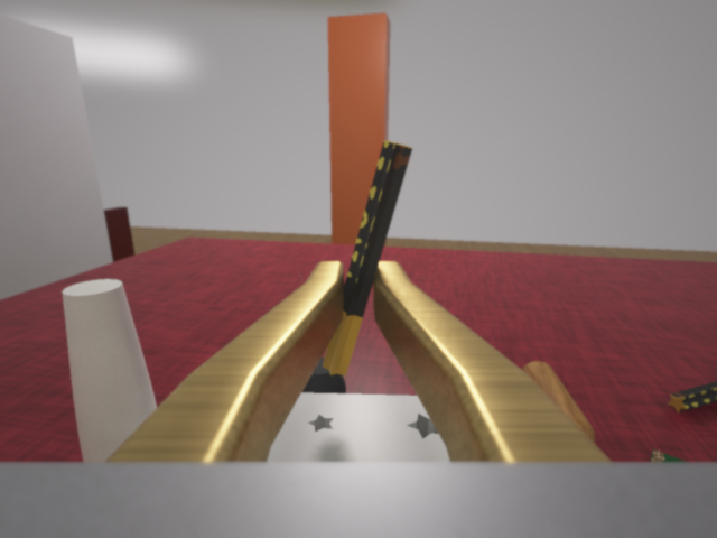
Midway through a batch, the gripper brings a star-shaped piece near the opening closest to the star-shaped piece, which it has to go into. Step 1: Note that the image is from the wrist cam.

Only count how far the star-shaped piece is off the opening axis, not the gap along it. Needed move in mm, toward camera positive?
8.4 mm
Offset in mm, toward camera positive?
-8.4 mm
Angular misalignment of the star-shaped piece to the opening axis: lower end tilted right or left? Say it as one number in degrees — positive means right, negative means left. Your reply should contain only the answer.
-15
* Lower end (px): (335, 370)
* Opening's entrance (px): (321, 423)
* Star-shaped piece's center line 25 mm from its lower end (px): (352, 309)
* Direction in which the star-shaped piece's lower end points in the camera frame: [-0.26, 0.93, 0.27]
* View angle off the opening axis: 53°
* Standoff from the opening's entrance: 16.2 mm
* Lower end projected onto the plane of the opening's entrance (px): (335, 407)
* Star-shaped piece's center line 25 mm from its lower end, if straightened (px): (334, 306)
